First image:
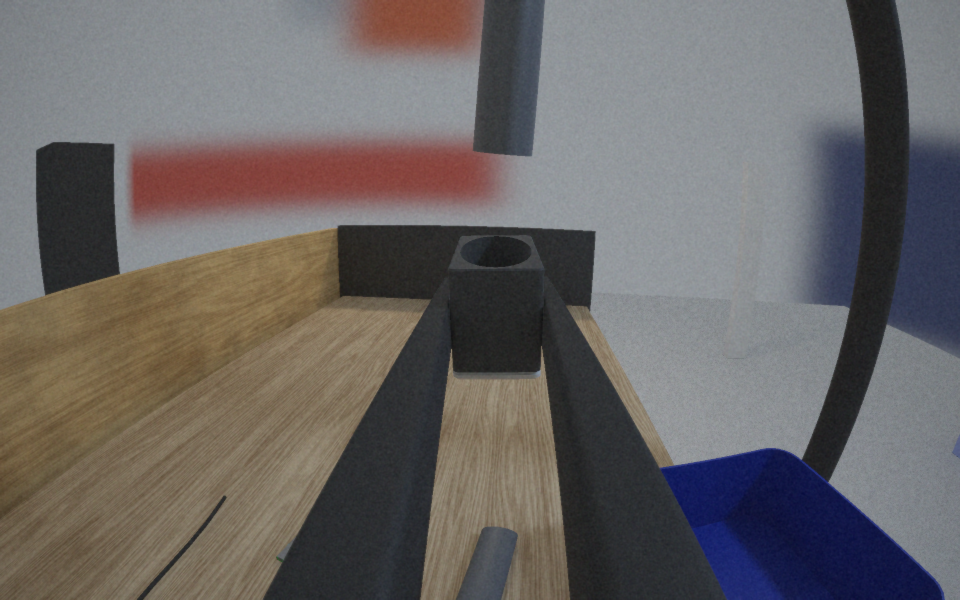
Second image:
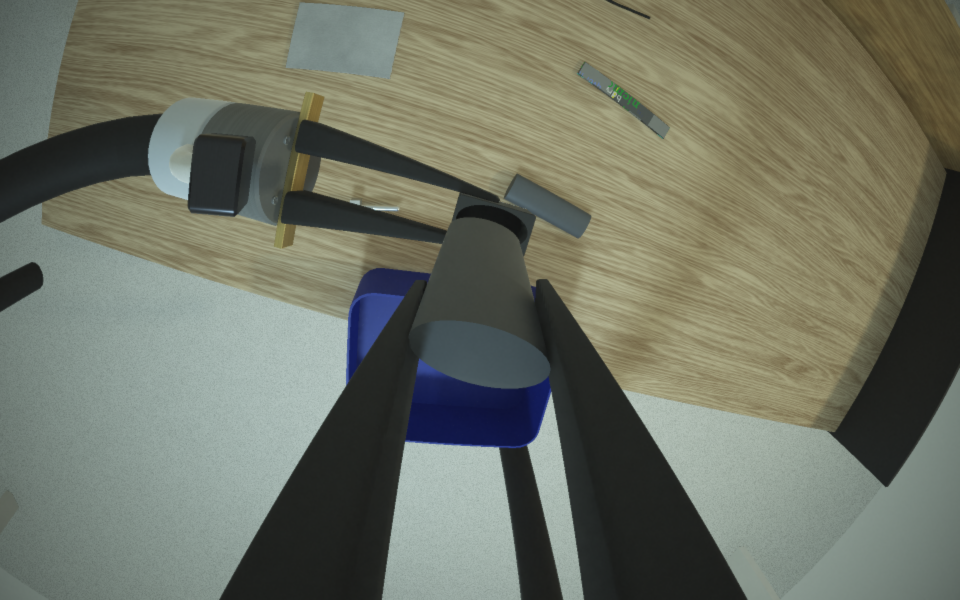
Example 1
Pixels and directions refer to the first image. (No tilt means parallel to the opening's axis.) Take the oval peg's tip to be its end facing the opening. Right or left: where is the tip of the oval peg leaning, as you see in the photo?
left
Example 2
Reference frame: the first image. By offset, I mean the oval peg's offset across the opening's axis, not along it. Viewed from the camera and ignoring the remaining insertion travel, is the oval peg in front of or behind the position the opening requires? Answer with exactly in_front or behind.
in_front
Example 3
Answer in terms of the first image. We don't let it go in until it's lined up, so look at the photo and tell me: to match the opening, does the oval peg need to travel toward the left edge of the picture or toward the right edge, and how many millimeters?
Toward the left edge, 2 mm
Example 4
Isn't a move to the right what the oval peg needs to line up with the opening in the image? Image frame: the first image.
No
